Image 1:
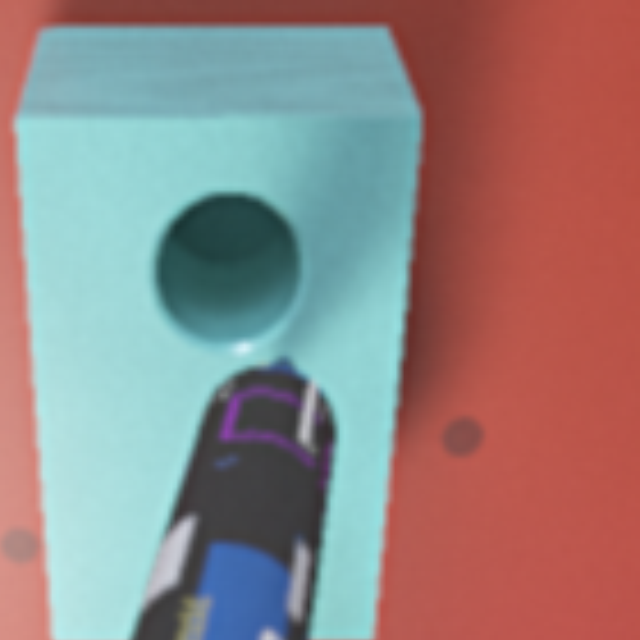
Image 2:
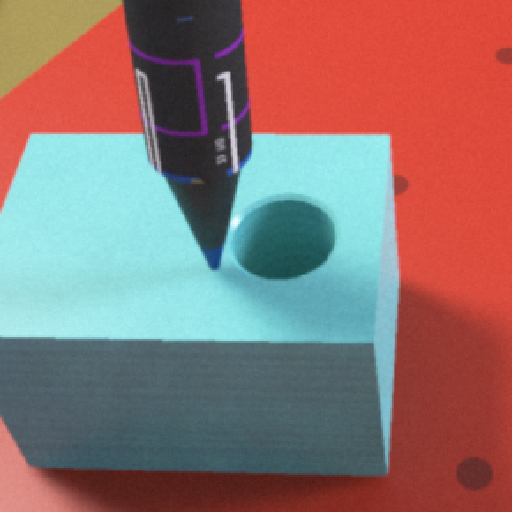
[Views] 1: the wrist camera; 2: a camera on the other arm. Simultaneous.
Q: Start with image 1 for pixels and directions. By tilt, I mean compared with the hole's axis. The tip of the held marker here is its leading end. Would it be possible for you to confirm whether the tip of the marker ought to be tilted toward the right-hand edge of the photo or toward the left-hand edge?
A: It ought to be tilted toward the left-hand edge.
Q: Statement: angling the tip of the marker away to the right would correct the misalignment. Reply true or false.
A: false
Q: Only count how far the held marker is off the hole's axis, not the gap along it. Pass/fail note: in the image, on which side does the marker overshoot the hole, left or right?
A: Right
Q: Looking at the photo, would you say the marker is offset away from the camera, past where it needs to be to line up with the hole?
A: Yes
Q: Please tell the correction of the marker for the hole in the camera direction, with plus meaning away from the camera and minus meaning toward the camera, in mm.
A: -8.9 mm
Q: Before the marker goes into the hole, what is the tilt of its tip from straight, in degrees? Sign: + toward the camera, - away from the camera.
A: -4°
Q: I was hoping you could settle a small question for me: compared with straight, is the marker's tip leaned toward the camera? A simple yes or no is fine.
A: No
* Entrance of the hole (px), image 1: [228, 273]
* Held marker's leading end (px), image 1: [284, 362]
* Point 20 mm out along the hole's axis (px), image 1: [233, 356]
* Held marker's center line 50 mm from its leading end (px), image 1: [233, 589]
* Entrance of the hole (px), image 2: [283, 235]
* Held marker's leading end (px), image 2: [214, 267]
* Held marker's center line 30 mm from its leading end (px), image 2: [191, 75]
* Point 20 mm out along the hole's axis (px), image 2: [263, 127]
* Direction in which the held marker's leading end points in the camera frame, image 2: [-0.01, 0.76, 0.65]
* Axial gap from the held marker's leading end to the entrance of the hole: 0.2 mm
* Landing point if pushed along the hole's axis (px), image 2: [215, 268]
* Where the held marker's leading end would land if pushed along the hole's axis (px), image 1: [284, 361]
